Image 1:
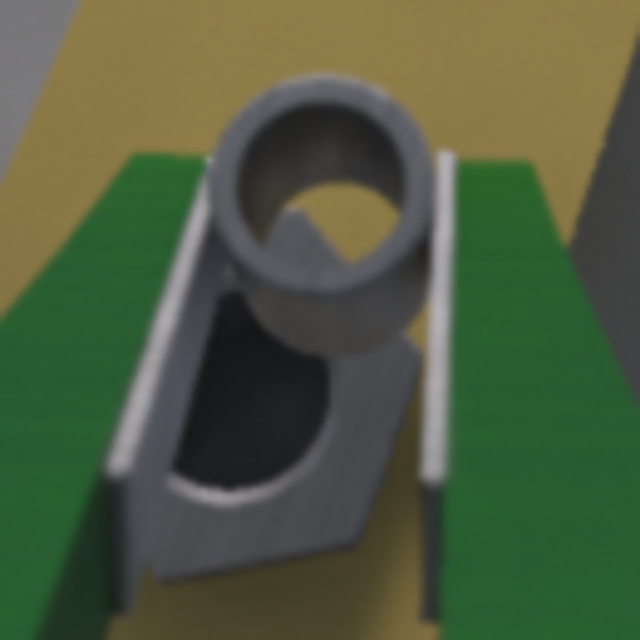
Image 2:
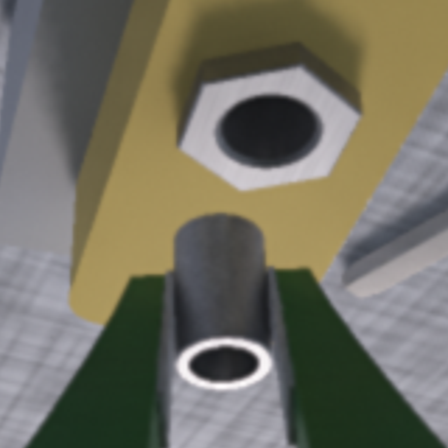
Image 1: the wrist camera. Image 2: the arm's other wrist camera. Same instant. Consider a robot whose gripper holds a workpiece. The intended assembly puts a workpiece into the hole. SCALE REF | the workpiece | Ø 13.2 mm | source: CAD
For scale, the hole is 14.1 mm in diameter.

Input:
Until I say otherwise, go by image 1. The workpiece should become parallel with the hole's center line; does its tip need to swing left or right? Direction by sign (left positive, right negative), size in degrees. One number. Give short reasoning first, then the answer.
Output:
Tip at [338, 257]
20 mm back along its center line: [321, 186]
If it were straight, that would be at [326, 191]
The difference has a component of 4.7 px left
At about 17.37 px/mm, that's 4.7 / 17.37 = 0.3 mm
Its rear end leans asin(0.3 / 20) = 1° that way, so its tip points right
=> 1
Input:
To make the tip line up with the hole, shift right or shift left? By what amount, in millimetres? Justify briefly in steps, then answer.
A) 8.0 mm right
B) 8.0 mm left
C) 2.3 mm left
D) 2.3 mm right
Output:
Tip at [338, 257], hole at [231, 387]
Gap along the axis ≈ 14.8 mm
Pushed straight in, it lands at [345, 295]
Its miss has a component of 112.0 px right
Scale that way ≈ 13.94 px/mm
Offset = 112.0 / 13.94 = 8.0 mm
=> B
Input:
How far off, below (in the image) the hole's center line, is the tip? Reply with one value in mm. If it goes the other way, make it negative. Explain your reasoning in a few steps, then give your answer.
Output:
Tip at [338, 257], hole at [231, 387]
Gap along the axis ≈ 14.8 mm
Pushed straight in, it lands at [345, 295]
Its miss has a component of 92.6 px up in the image
Scale that way ≈ 14.12 px/mm
Offset = 92.6 / 14.12 = 6.6 mm
=> -6.6
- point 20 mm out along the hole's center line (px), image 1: [205, 345]
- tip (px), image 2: [218, 242]
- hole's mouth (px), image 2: [268, 132]
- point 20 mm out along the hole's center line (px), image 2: [275, 238]
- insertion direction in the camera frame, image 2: [-0.01, -0.79, 0.62]
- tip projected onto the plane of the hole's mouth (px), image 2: [216, 165]
